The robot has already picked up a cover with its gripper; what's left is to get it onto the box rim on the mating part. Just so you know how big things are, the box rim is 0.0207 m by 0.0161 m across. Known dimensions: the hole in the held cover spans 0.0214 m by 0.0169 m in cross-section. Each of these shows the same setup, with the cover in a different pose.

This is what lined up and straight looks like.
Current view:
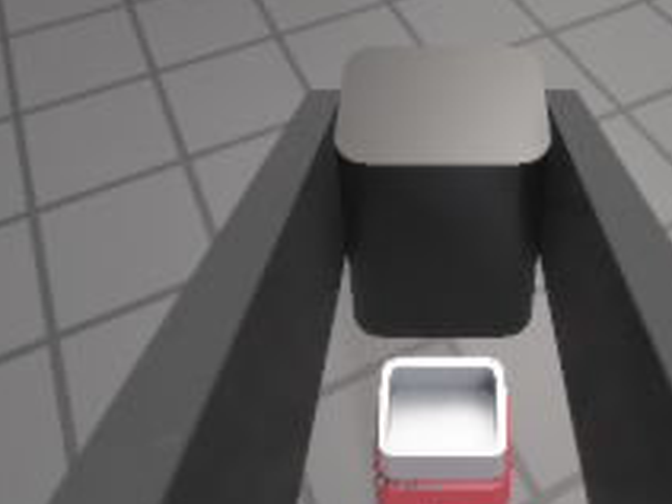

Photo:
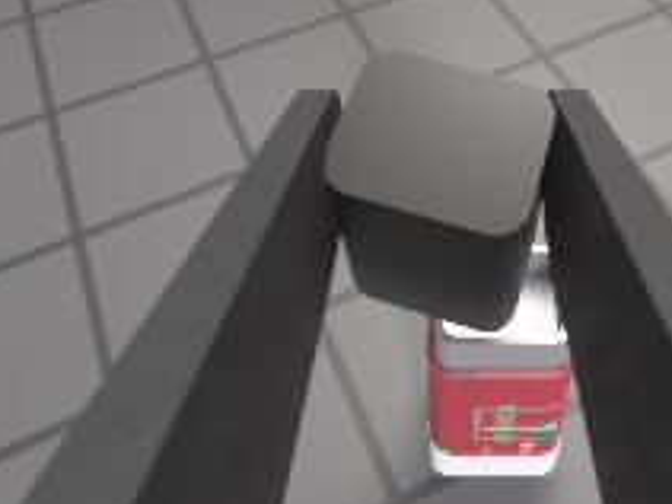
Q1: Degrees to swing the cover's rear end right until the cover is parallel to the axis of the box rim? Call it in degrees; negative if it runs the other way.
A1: 0
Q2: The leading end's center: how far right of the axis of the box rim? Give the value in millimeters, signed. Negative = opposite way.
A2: -9
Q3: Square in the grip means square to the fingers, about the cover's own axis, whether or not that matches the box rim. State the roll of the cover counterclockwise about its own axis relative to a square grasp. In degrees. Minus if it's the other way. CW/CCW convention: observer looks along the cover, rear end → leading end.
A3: -17

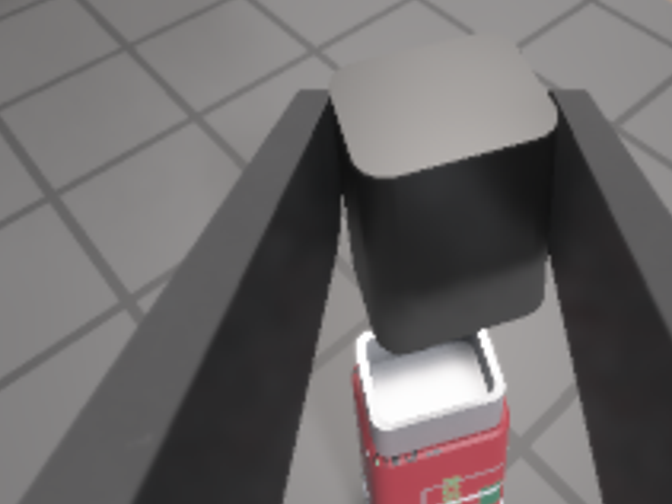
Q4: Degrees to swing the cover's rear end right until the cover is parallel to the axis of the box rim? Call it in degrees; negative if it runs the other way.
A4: 1
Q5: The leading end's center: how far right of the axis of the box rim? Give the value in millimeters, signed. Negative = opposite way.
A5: 3
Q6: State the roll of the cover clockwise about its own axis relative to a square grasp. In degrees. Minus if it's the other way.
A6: -19

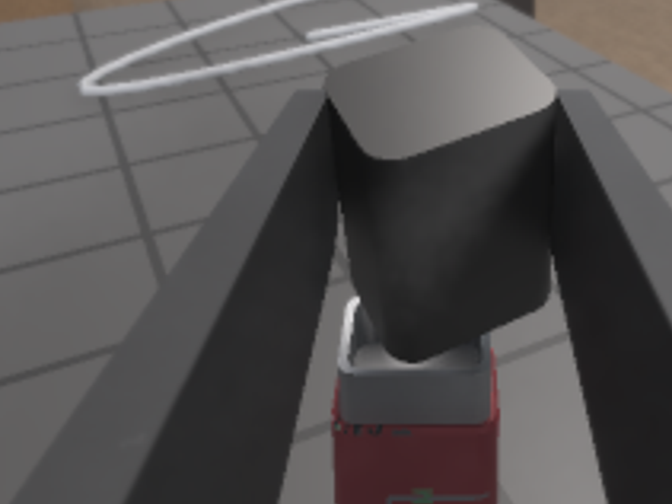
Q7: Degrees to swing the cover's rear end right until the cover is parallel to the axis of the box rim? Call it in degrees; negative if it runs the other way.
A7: 3
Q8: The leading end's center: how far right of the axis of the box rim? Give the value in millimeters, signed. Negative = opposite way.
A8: 5
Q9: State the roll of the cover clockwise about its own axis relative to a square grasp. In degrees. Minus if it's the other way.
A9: -26

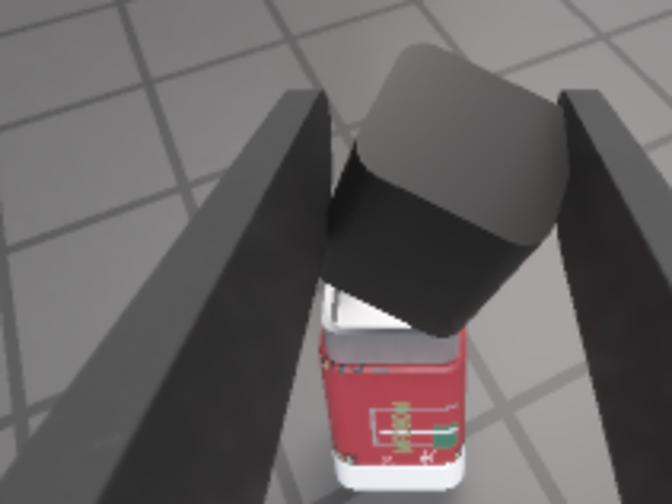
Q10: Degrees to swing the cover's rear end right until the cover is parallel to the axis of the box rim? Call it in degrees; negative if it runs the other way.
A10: -14
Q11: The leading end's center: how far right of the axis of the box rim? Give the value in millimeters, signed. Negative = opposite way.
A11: 2
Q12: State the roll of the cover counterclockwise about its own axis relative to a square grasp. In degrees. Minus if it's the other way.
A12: -21
